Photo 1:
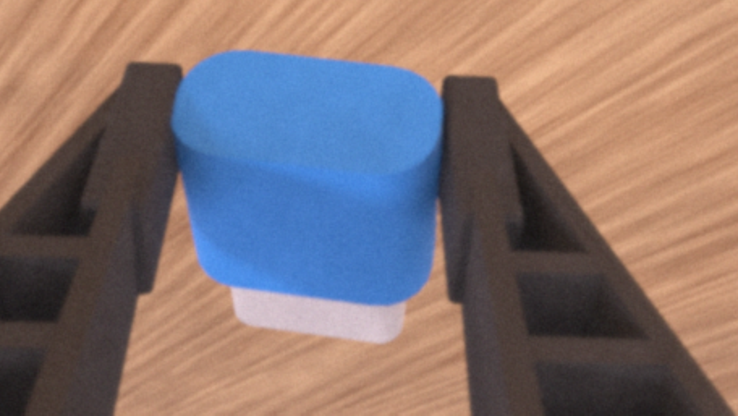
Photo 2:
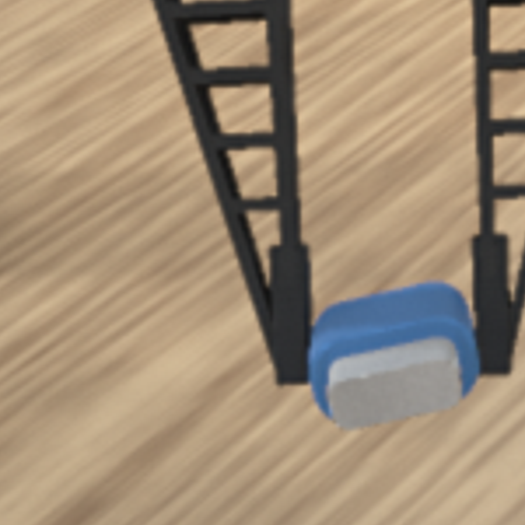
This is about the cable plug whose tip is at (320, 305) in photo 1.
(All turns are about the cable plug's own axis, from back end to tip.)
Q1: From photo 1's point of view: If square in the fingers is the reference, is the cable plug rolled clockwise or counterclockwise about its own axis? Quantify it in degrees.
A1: clockwise, 9°

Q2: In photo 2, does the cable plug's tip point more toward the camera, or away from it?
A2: toward

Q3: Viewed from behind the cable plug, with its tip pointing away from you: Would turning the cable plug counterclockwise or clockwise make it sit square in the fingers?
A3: counterclockwise

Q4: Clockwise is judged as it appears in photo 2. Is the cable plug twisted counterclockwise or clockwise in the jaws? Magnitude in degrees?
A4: counterclockwise, 9°
